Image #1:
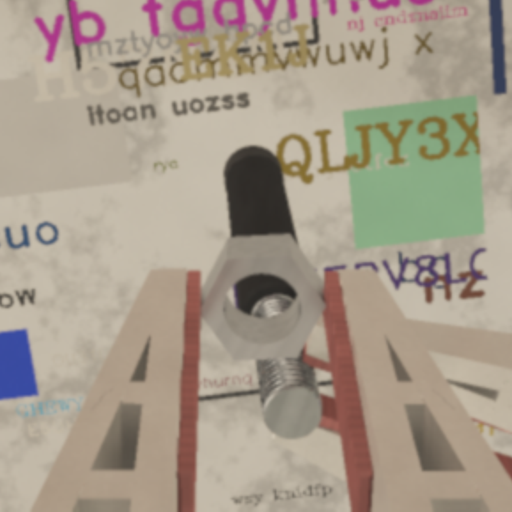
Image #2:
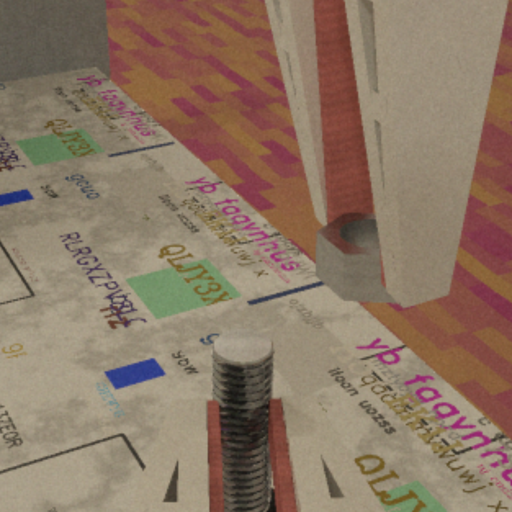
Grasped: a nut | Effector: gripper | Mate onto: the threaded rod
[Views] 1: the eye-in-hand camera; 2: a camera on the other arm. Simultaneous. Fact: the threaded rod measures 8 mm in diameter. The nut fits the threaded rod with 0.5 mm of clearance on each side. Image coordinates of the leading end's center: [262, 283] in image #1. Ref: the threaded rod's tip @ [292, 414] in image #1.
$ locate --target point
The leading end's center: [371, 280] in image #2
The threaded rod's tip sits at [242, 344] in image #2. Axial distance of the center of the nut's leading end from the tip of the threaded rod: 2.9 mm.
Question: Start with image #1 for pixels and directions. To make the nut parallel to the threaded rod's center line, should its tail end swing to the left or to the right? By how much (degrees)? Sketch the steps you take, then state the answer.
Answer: Leading end at [262, 283]
10 mm back along its center line: [262, 321]
If it were straight, that would be at [268, 323]
The difference has a component of 5.8 px to the left
At about 8.85 px/mm, that's 5.8 / 8.85 = 0.7 mm
Its tail end leans asin(0.7 / 10) = 4° that way, so its leading end points to the right
Answer: 4 degrees right

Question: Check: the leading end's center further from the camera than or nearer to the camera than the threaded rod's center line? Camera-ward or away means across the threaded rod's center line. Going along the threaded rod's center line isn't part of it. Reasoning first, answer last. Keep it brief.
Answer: Image #1: leading end at [262, 283], threaded rod at [292, 414]
Image #2: leading end at [371, 280], threaded rod at [242, 344]
Let g be the gap along the axis, d the offset away from image #1's camera, and s the offset to the right in image #1
s ≈ -1.2 mm
In image #1 it looks -15.5 mm out along the axis: 0.54 g + 0.84 d + 0.01 s = -15.5
In image #2 it looks 8.6 mm out along the axis: 0.82 g - 0.28 d - 0.5 s = 8.6
Solving: g = 2.8 mm, d = -20.3 mm
Answer: Nearer

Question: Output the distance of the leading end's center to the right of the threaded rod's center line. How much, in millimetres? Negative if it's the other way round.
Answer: -1.2

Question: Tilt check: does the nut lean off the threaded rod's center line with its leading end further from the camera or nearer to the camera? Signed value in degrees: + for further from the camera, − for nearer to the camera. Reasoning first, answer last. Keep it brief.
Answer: If it were straight, the nut would be seen about 26° from end-on
It's seen about 25° from end-on
Its tail end leans 26 - 25 = 1° nearer to the camera, so its leading end points further from the camera
Answer: 1
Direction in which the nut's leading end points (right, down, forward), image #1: [0.03, -0.25, 0.97]
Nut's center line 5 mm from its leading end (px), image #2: [373, 246]
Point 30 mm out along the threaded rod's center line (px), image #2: [243, 122]
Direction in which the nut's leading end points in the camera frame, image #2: [0.01, 0.90, 0.44]
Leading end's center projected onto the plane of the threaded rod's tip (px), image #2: [369, 298]
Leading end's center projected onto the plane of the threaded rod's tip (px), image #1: [260, 273]

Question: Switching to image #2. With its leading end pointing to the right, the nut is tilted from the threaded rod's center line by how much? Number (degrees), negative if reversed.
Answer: 1

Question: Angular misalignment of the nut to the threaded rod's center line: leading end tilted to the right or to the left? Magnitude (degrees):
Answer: 1 degree right
